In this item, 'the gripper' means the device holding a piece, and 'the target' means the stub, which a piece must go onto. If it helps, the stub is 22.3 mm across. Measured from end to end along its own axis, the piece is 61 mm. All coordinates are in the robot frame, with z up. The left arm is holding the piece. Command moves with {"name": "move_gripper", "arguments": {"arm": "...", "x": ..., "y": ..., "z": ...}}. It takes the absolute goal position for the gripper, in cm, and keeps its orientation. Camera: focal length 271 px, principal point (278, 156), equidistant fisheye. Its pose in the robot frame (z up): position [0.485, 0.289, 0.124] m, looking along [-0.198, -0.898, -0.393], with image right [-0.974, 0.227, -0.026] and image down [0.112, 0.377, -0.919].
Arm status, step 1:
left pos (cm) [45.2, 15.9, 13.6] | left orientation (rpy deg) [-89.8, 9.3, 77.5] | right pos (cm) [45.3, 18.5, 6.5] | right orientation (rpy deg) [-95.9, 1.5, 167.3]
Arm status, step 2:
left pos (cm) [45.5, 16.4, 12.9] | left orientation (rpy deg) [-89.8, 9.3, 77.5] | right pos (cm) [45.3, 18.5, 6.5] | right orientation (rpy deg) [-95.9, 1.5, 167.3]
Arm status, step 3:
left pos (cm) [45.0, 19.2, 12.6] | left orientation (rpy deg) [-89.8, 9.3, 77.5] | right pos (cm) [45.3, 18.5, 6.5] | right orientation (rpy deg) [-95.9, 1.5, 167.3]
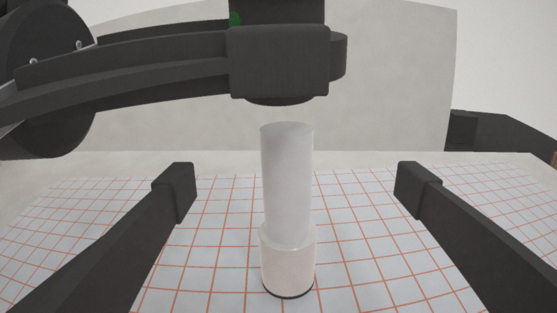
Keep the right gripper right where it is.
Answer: {"name": "move_gripper", "arguments": {"arm": "right", "x": 45.3, "y": 18.5, "z": 6.5}}
